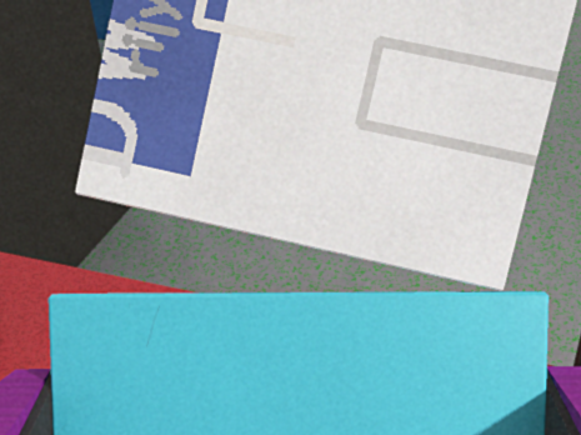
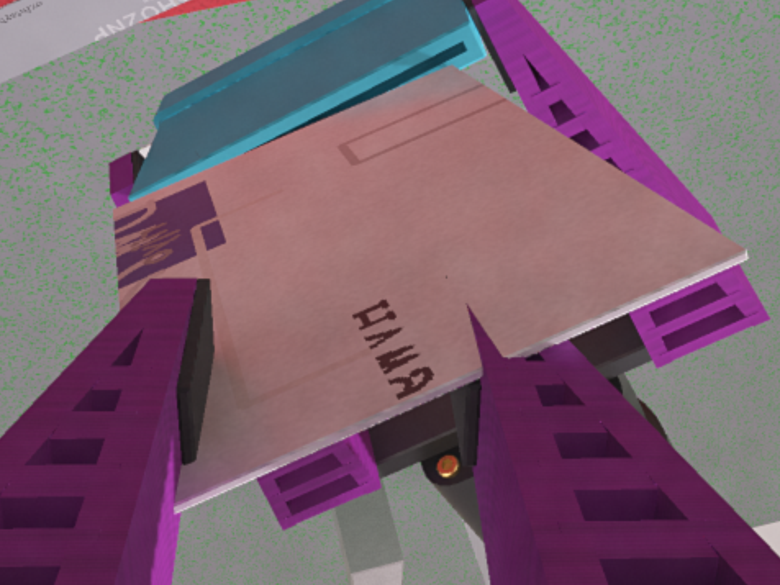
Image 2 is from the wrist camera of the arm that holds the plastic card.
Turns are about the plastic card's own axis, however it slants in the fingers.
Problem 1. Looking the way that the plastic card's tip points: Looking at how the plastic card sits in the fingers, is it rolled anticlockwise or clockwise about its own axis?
Anticlockwise
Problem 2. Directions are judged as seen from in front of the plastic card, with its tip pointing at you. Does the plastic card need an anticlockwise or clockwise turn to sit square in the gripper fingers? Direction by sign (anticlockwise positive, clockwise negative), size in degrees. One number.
20.7
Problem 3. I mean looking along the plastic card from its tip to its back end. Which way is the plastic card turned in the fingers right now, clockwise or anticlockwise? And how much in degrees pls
Clockwise, 20.7 degrees
